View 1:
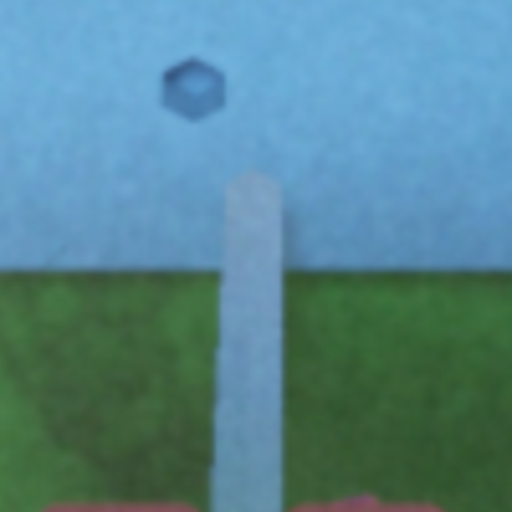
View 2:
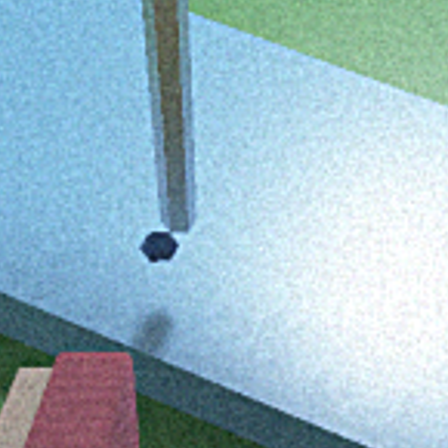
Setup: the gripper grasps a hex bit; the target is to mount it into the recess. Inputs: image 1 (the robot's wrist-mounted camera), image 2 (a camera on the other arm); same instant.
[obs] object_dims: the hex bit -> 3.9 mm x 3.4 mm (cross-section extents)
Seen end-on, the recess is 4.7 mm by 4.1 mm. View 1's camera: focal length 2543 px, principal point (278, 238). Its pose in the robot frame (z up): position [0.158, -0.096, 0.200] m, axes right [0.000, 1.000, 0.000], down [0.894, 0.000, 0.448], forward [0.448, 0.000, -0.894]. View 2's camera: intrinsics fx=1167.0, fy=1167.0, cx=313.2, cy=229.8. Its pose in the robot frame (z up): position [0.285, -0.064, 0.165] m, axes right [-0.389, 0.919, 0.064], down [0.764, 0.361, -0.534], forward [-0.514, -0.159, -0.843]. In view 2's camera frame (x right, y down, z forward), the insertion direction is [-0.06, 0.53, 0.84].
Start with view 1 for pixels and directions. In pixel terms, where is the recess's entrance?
(193, 90)

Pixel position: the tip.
(253, 196)

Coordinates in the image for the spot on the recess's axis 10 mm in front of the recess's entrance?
(188, 154)

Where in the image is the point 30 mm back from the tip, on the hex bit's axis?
(248, 451)

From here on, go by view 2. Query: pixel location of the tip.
(178, 221)

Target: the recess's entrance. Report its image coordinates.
(159, 246)

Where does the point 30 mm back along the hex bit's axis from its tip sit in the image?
(166, 32)

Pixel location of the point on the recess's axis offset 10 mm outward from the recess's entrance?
(155, 199)

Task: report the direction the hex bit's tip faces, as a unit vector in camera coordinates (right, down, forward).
[-0.06, 0.53, 0.84]

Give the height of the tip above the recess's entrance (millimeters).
11.3 mm

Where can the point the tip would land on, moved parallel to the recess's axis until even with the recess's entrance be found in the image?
(181, 274)

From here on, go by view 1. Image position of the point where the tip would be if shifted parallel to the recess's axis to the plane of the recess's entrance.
(255, 121)

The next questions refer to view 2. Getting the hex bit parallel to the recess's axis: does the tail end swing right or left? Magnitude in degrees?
0°

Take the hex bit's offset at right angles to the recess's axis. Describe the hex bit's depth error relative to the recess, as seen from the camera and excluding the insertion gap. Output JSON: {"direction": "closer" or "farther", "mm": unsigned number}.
{"direction": "closer", "mm": 3.9}

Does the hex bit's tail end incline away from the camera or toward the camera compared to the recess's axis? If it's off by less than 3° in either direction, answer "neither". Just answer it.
neither
